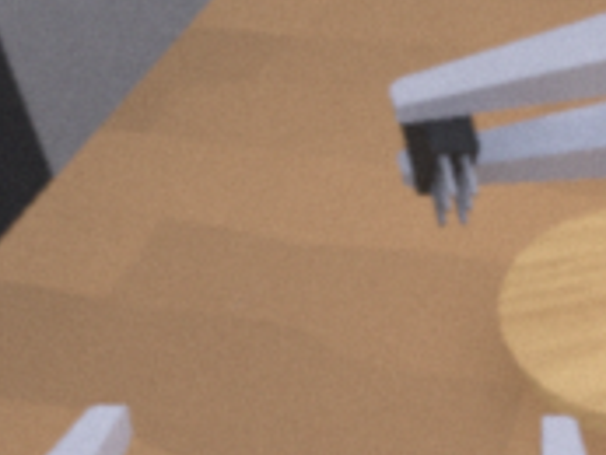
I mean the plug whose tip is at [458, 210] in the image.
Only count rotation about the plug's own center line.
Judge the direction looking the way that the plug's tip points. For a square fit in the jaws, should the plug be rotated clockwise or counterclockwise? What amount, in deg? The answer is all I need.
Clockwise, 14 degrees
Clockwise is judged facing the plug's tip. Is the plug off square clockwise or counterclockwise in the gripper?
Clockwise
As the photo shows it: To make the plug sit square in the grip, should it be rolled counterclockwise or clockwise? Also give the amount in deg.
Counterclockwise, 14 degrees
